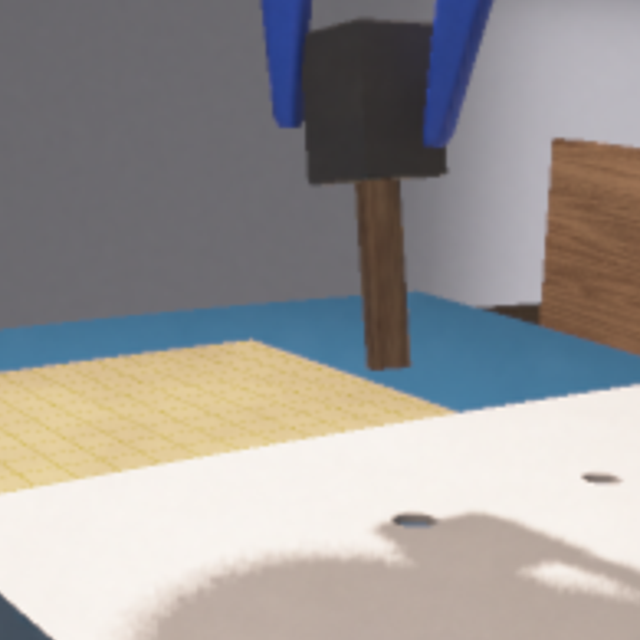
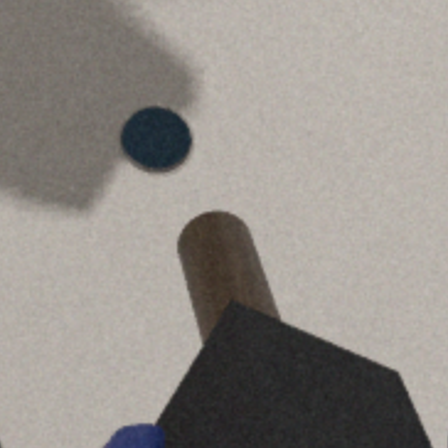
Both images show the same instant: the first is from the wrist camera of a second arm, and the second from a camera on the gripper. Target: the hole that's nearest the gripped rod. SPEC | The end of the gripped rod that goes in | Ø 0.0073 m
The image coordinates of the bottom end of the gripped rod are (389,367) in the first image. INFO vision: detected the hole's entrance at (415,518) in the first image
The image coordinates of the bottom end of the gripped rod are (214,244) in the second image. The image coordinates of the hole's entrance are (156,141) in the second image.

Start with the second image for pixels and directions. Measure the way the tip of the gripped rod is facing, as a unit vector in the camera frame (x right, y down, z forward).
[-0.20, -0.44, 0.87]
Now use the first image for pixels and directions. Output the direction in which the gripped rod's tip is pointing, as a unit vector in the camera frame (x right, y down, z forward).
[0.05, 0.97, 0.25]
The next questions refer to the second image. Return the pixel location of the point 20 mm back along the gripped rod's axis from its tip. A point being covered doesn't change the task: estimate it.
(246,347)
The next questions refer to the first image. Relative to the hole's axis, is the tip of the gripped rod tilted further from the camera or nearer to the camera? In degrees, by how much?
7° nearer
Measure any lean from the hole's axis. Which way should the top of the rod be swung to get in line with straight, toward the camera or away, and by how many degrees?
Toward the camera, 7°
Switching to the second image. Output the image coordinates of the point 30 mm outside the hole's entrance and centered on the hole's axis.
(145,249)
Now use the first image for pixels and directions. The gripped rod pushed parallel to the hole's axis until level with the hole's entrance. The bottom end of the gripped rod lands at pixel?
(383,510)
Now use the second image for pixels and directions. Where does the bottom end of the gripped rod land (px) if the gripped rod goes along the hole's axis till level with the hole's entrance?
(215,157)
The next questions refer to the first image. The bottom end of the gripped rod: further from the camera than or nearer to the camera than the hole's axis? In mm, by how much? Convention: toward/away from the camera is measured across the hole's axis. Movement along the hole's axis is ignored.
4 mm further
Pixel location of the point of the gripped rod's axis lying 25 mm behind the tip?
(379,214)
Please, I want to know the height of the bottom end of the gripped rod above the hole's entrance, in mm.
25
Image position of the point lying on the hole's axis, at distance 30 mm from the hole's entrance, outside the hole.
(423,341)
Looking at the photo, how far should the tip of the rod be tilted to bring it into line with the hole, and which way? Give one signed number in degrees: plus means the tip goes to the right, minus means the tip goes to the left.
-6°
